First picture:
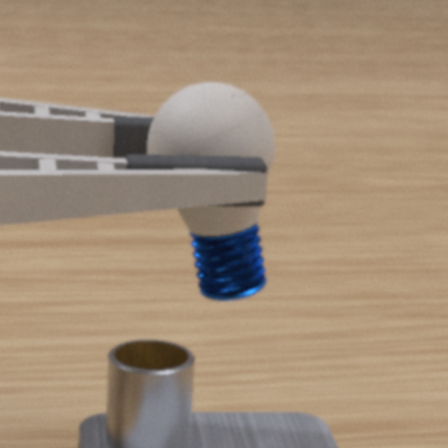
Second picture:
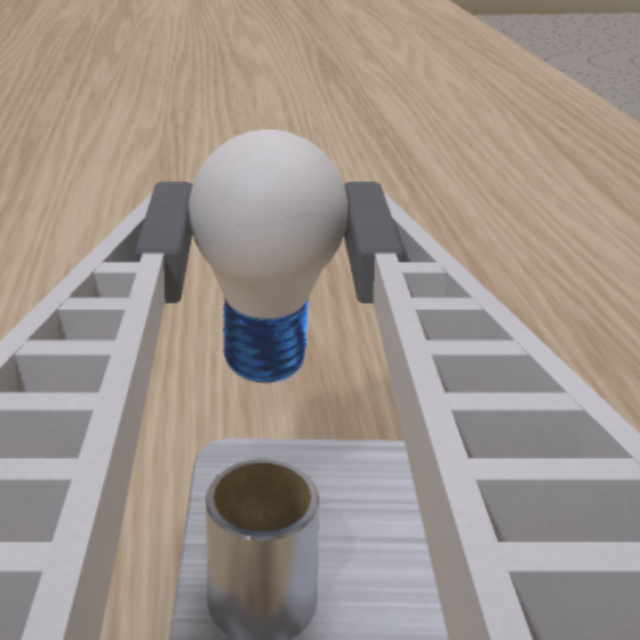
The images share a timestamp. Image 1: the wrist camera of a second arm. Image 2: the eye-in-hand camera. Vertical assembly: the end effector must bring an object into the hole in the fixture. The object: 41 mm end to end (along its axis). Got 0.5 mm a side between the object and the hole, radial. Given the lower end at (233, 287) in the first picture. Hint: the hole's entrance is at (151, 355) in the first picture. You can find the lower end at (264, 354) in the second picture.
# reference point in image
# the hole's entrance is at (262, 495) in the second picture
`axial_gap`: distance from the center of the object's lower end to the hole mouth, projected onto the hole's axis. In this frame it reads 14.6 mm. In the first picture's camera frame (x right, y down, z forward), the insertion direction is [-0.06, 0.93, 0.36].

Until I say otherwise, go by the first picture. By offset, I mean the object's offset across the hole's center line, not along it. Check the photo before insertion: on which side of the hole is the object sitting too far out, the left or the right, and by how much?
The right, 15.7 mm
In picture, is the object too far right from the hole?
Yes
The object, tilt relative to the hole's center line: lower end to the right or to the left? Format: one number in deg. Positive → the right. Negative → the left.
11.7
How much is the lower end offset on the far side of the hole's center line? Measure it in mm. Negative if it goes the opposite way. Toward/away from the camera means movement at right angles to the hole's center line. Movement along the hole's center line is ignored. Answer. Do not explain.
1.9
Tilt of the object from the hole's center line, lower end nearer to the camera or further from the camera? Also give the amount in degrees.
further, 2.8°
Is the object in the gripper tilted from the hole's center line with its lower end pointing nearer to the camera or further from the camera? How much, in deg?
further, 2.8°
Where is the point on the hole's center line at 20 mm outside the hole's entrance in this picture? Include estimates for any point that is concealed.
(155, 261)
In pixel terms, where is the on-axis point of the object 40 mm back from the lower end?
(202, 92)
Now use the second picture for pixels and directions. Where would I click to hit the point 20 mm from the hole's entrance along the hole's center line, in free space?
(262, 381)
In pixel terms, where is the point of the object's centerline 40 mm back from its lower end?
(269, 149)
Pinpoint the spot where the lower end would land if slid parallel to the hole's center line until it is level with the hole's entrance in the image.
(264, 430)
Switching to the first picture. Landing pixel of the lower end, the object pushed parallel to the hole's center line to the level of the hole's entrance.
(229, 355)
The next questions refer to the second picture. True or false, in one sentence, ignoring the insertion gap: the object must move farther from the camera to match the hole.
False, it must not move farther from the camera.
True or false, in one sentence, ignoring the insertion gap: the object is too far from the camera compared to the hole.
True, it is too far from the camera.
